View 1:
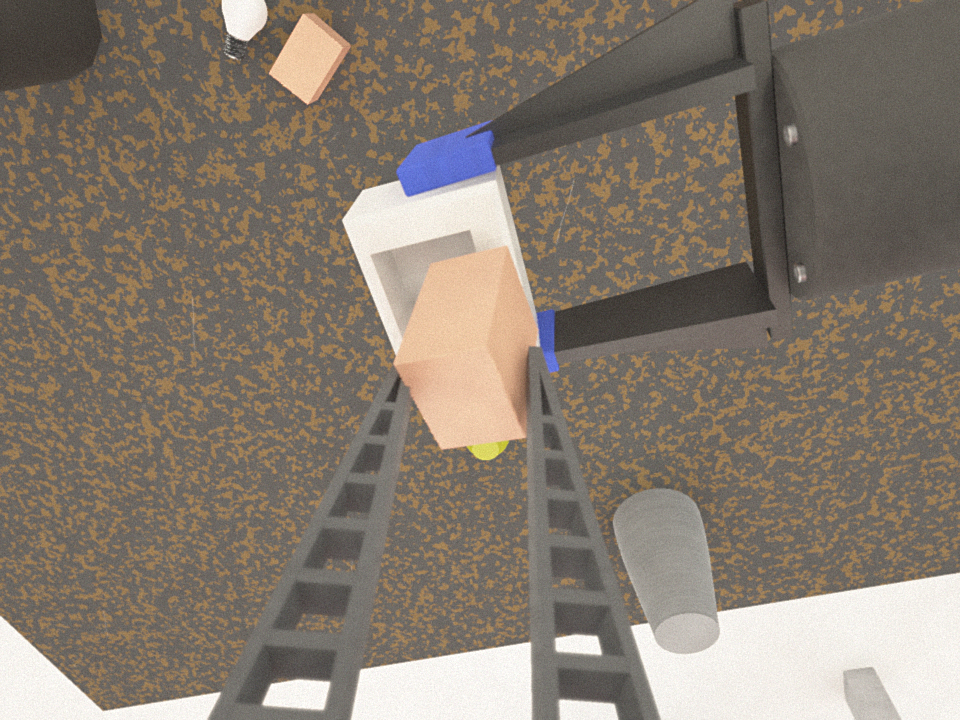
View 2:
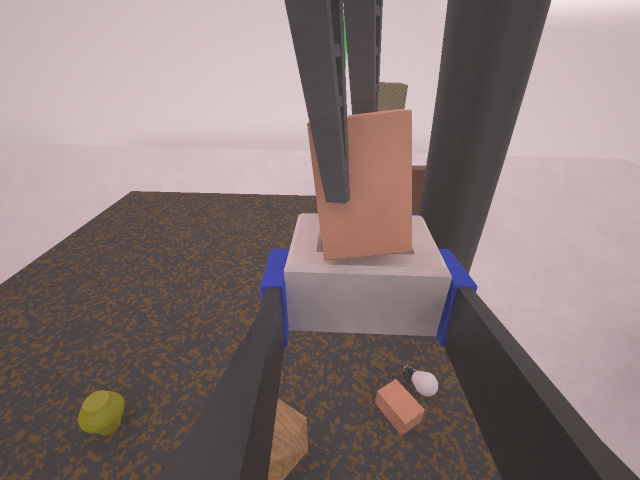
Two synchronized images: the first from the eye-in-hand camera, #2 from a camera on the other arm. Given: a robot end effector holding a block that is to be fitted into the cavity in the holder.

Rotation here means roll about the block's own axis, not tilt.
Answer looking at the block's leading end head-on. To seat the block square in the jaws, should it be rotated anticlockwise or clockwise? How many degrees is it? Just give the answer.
Anticlockwise, 24 deg
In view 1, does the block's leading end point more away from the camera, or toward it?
Away
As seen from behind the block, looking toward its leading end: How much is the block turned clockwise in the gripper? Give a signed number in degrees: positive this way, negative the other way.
-24
